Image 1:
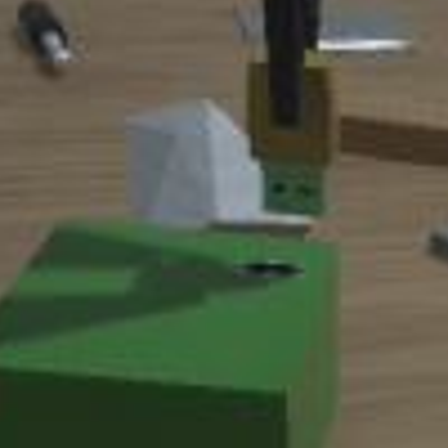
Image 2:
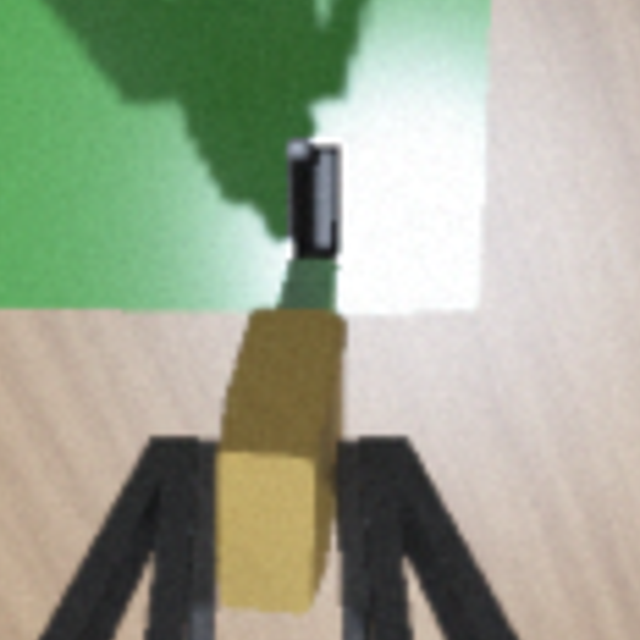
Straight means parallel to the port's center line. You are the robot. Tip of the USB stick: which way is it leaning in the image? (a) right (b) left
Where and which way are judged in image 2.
a
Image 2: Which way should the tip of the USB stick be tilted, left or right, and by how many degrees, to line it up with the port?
Left, 7 degrees
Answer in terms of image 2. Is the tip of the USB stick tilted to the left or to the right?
The tip is tilted to the right.
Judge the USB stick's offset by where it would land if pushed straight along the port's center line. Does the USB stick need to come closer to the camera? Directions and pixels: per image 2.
Yes.
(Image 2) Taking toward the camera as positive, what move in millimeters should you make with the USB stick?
4.9 mm
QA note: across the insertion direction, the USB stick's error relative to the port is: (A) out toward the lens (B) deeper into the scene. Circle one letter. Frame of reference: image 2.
B
